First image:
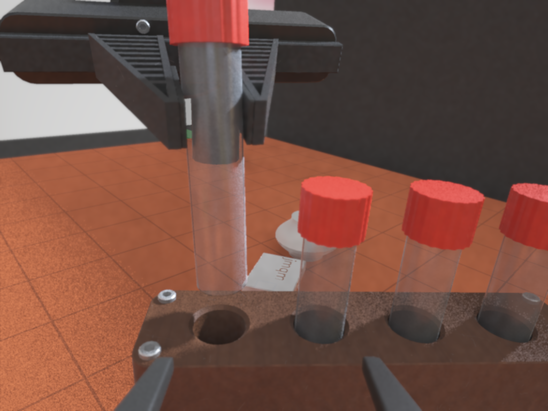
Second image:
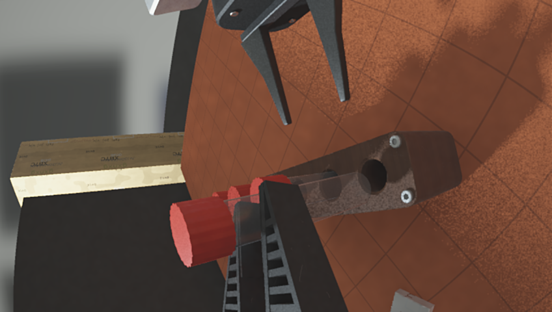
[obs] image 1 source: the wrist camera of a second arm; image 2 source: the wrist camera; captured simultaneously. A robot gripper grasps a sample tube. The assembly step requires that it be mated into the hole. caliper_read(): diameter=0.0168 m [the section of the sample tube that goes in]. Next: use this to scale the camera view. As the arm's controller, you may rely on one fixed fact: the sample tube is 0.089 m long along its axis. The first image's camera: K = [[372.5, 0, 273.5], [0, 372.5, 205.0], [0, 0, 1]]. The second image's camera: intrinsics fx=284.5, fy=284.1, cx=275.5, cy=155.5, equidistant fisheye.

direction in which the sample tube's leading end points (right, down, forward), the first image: [0.00, 0.94, 0.33]
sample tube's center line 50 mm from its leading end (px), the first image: (214, 134)
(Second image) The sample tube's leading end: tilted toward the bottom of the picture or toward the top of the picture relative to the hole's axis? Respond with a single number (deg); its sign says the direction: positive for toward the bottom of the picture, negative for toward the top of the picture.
-3
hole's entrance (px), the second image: (372, 175)
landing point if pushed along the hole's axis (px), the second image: (373, 185)
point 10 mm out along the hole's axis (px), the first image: (219, 298)
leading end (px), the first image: (222, 284)
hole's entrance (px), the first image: (219, 322)
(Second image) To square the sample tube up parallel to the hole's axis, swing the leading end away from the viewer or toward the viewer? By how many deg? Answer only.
toward, 3 degrees
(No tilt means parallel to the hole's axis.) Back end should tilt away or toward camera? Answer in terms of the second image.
away
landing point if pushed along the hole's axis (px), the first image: (222, 313)
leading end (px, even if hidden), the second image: (358, 188)
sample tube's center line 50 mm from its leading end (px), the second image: (278, 211)
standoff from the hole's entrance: 12.0 mm
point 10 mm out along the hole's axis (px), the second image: (359, 178)
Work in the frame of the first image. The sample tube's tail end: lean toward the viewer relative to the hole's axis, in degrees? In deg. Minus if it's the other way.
-3
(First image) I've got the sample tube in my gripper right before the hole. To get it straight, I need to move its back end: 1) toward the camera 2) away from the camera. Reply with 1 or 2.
1
